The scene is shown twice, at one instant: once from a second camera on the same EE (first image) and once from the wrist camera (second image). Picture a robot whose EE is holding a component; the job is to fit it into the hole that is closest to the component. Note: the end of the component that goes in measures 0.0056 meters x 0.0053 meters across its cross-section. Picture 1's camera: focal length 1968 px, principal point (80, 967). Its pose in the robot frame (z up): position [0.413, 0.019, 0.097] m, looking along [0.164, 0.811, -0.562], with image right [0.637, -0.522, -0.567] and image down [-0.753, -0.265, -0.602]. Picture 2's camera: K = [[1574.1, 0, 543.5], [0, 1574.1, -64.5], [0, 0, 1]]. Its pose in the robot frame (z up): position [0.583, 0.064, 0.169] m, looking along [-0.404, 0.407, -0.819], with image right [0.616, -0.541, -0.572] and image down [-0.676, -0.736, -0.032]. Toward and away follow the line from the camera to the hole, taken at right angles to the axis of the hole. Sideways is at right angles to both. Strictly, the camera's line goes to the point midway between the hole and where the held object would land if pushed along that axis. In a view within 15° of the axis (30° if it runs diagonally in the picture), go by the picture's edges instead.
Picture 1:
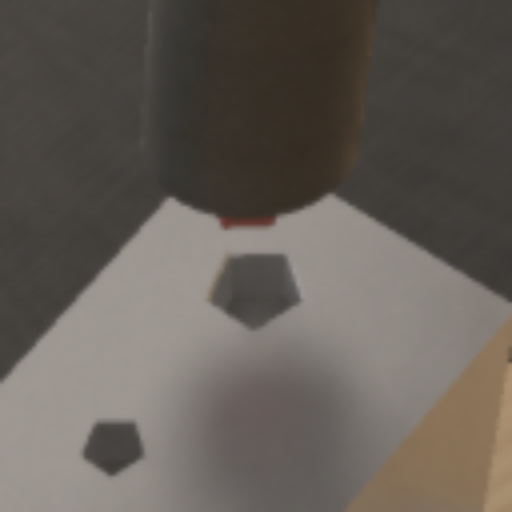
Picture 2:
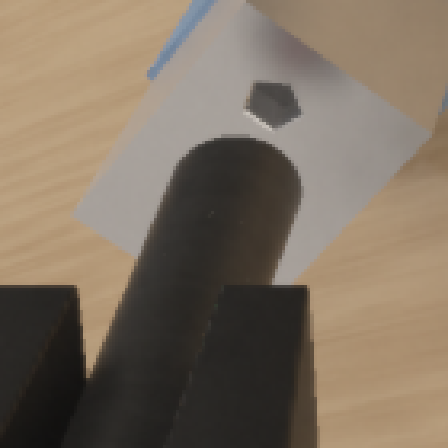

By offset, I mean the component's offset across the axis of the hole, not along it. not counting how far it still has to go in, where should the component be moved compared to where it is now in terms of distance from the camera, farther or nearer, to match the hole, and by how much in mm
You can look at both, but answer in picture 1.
farther, 1 mm

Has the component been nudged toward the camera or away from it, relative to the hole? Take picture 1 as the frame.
Toward it

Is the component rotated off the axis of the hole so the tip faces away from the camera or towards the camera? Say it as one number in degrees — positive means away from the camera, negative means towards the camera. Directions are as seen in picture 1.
-6.9

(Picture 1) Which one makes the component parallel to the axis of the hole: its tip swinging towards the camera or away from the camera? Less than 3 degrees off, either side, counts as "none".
Away

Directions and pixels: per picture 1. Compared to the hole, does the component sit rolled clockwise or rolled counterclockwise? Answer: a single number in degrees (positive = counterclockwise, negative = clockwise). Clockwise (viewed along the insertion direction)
-28.1

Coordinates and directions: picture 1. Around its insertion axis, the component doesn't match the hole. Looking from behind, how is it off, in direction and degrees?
Clockwise by 28.1°

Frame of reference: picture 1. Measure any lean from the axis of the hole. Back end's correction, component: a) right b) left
b

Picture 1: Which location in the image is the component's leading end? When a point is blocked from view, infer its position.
(244, 201)

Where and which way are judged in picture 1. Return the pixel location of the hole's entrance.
(255, 286)

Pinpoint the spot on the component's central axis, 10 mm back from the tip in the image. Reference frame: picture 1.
(256, 75)

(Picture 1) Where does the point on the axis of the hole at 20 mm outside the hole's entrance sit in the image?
(248, 81)

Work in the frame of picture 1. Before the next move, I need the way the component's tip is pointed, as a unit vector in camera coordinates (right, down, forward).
[0.00, 0.41, 0.91]

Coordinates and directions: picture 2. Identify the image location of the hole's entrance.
(272, 105)

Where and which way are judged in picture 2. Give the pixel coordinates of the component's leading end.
(243, 169)

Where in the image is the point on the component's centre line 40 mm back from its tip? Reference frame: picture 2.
(157, 396)

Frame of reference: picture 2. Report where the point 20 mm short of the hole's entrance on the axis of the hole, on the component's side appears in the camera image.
(222, 211)

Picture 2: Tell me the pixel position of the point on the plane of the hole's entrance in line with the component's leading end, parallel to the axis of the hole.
(269, 115)

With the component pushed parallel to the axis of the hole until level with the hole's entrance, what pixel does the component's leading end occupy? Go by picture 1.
(249, 302)
